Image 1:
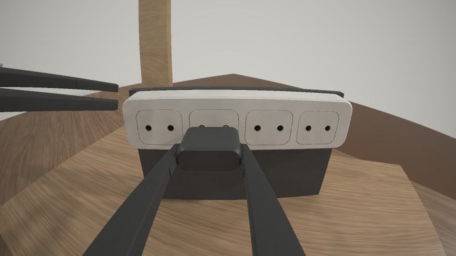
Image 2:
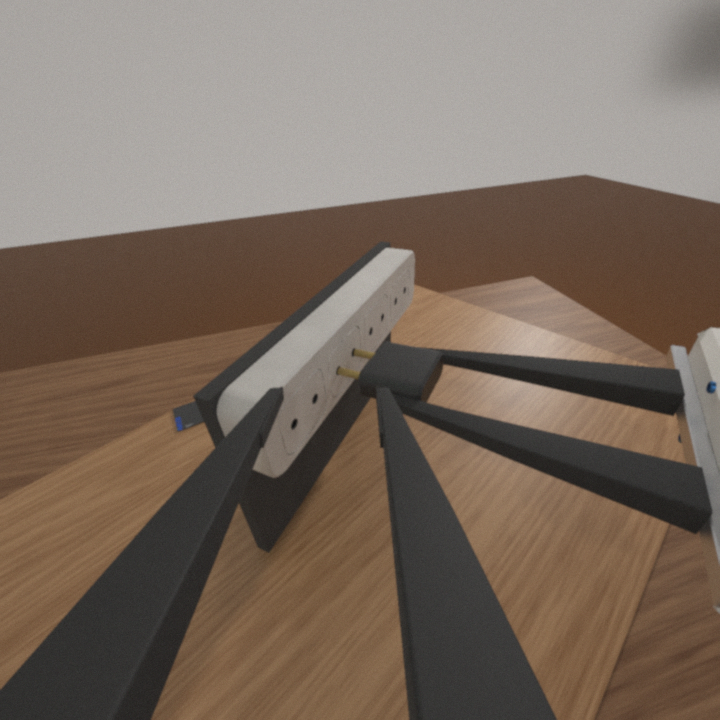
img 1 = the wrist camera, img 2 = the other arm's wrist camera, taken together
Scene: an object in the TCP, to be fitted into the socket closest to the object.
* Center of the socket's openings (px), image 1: (213, 128)
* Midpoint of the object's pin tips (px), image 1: (213, 128)
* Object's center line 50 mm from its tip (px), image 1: (208, 160)
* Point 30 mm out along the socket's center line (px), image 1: (212, 146)
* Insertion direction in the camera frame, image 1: [-0.04, -0.41, 0.91]
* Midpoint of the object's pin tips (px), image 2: (347, 361)
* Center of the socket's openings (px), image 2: (346, 361)
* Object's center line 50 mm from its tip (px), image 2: (430, 380)
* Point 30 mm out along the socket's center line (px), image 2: (395, 373)
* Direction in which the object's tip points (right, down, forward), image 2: [-0.88, -0.19, 0.43]
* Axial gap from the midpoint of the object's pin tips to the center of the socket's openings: 1 mm
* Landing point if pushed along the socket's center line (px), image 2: (346, 361)
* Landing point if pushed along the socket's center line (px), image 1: (213, 128)
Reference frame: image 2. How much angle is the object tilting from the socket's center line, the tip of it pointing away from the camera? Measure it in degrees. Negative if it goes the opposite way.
3
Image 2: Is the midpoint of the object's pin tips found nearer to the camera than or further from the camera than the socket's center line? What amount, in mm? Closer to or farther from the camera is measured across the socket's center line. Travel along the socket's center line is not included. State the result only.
0 mm
